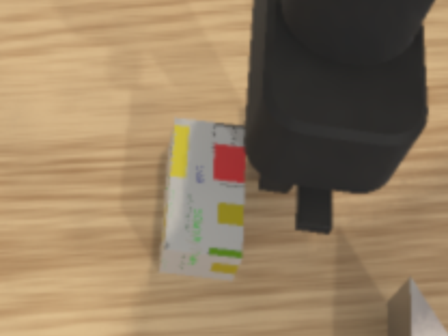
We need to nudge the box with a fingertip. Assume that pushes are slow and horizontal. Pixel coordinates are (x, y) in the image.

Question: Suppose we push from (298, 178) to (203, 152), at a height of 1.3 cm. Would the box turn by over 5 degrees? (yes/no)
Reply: yes
